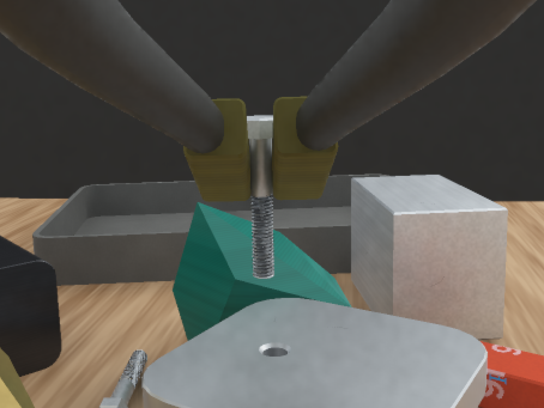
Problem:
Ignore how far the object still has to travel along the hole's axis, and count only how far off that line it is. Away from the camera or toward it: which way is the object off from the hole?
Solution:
away

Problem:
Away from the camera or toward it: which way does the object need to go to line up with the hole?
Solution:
toward

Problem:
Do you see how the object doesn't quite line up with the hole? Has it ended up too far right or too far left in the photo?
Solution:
It's ended up too far left.
